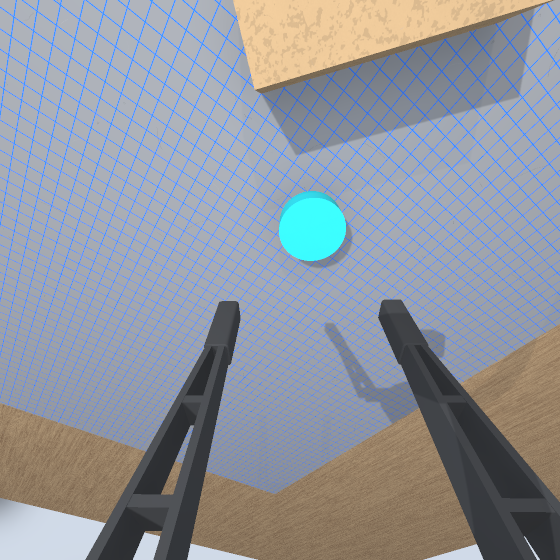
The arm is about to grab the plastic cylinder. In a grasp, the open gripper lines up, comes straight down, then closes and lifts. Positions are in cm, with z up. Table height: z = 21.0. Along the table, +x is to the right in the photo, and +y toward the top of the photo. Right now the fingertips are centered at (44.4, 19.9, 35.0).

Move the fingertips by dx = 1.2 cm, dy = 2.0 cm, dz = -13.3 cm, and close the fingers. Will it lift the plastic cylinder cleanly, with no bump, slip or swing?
No

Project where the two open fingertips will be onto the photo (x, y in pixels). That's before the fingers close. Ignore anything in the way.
(274, 195) and (353, 193)

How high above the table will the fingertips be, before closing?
0.7 cm

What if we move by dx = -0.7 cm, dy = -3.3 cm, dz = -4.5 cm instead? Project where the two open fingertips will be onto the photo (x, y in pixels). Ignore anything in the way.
(242, 307) and (340, 306)

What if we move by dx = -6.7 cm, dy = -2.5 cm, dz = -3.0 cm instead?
(144, 310) and (250, 309)

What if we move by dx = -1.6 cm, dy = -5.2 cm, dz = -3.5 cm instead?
(230, 337) and (327, 337)
